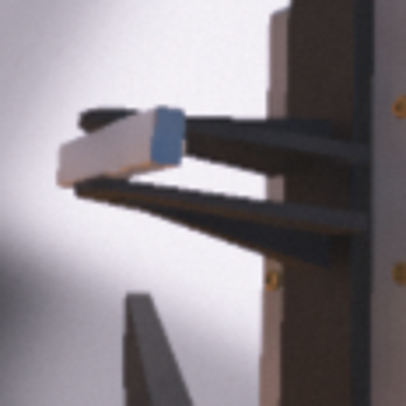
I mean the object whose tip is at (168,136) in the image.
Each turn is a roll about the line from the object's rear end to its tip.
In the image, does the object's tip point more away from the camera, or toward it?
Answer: Toward
